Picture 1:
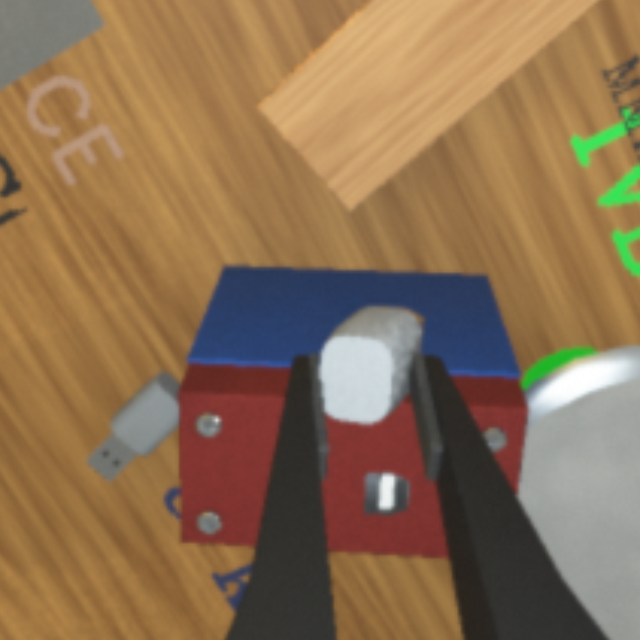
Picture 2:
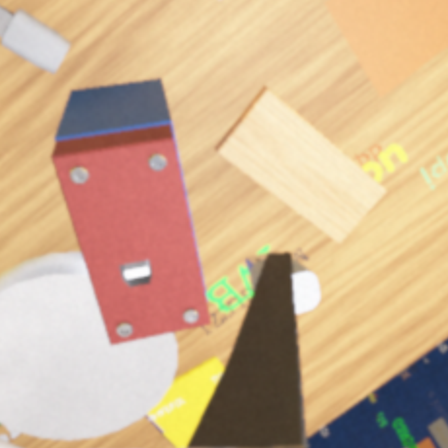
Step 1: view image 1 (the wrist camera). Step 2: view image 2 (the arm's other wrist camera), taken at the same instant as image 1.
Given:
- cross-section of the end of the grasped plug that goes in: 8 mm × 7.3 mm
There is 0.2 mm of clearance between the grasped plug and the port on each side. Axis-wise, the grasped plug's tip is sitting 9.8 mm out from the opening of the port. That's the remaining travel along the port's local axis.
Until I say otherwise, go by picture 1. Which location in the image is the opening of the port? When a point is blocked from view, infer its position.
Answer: (386, 494)

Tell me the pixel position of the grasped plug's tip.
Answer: (400, 333)

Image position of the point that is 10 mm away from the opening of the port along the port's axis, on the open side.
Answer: (388, 523)

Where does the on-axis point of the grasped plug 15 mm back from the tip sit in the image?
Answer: (379, 354)

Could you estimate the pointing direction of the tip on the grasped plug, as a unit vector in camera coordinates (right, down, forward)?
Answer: [0.34, -0.27, 0.90]

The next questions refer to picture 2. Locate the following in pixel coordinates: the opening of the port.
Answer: (137, 274)

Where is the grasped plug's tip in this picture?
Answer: (260, 266)

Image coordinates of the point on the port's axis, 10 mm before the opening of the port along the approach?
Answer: (137, 291)

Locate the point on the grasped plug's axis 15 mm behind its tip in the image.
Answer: (277, 278)

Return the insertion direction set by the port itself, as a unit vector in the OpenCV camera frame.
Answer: [-0.26, -0.48, 0.84]

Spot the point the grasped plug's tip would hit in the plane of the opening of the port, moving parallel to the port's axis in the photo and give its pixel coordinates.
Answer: (254, 250)

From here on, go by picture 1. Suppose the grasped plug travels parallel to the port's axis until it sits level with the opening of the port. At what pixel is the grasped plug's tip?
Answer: (398, 312)

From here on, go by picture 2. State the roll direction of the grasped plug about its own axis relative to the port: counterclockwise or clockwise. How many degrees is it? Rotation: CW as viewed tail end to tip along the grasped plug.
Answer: 0°

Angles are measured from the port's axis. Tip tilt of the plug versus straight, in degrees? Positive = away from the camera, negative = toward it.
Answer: +14°

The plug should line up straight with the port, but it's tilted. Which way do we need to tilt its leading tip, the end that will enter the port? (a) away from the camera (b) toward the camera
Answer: b

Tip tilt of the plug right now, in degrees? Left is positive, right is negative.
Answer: +8°

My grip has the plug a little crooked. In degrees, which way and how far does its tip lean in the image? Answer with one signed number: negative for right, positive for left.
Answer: 8°

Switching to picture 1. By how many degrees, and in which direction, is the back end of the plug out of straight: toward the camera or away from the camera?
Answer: 10°, toward the camera

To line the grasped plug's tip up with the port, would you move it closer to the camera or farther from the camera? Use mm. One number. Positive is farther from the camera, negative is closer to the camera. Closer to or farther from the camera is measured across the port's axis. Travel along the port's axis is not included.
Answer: 34.0

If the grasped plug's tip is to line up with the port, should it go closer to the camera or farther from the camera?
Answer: farther
